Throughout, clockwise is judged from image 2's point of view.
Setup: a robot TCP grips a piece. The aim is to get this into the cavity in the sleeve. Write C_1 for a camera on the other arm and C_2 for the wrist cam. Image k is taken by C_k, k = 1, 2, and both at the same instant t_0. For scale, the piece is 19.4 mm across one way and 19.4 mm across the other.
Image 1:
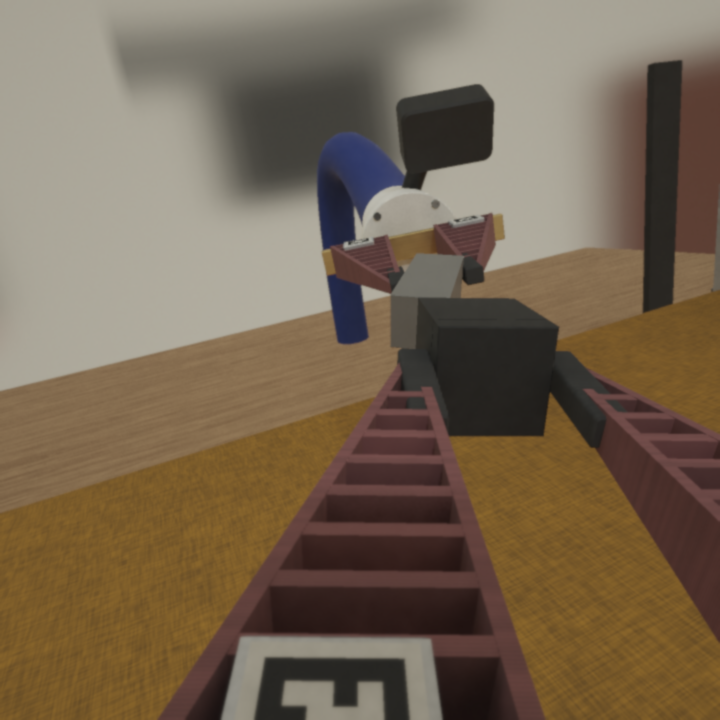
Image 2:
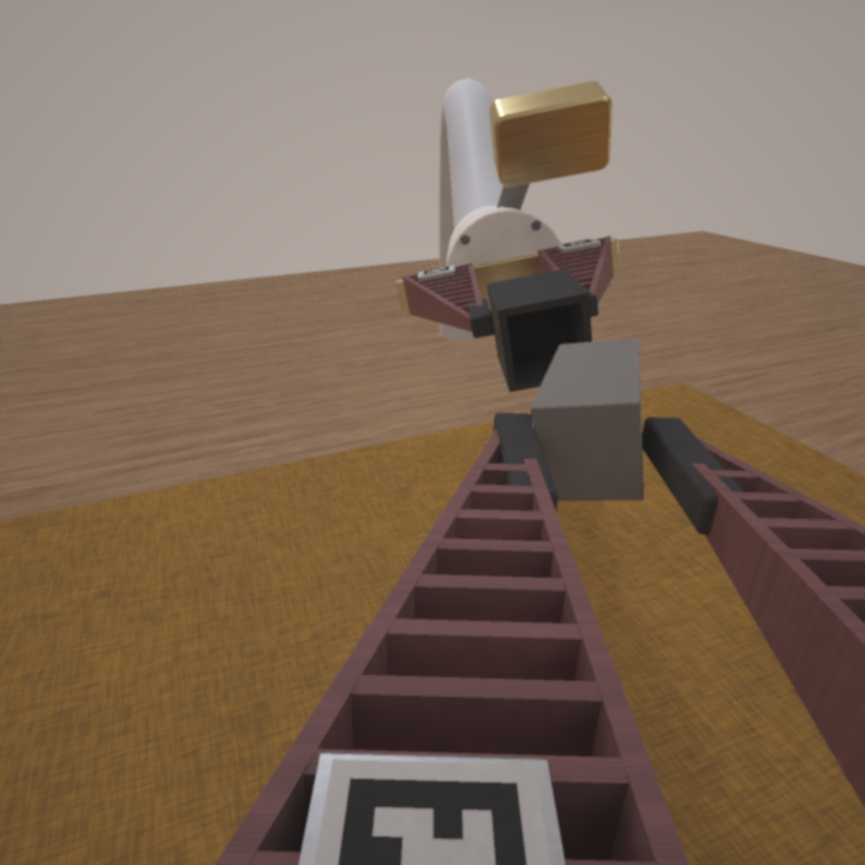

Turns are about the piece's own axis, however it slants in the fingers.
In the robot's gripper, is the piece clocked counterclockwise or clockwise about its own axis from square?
Counterclockwise
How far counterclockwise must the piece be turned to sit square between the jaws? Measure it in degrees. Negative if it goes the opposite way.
-11
